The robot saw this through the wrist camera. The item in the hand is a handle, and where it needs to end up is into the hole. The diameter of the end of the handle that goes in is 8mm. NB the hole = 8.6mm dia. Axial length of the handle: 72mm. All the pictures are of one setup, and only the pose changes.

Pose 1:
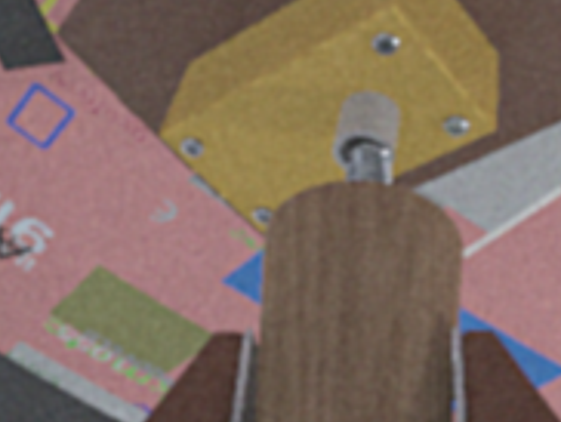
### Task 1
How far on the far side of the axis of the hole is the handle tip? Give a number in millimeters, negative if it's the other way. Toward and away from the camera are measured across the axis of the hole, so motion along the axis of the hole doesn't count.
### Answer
0.2
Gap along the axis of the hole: 1.2 mm

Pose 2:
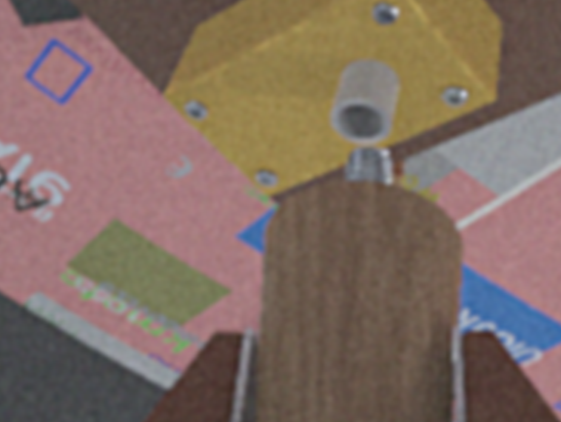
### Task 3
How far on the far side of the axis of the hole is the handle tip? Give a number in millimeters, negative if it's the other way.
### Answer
2.9
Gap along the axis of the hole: 6.2 mm

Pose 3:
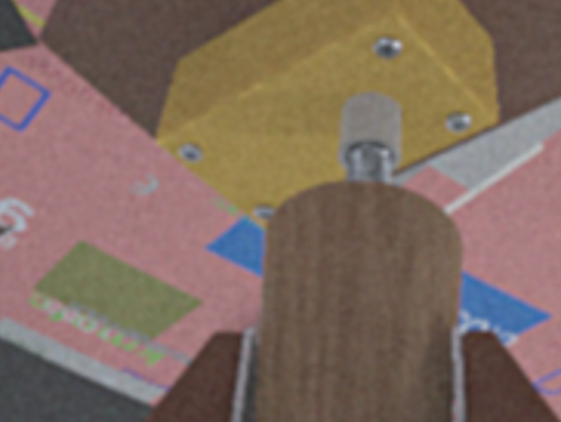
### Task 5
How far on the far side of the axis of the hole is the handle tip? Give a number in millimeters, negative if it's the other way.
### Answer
0.3
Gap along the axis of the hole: 0.5 mm
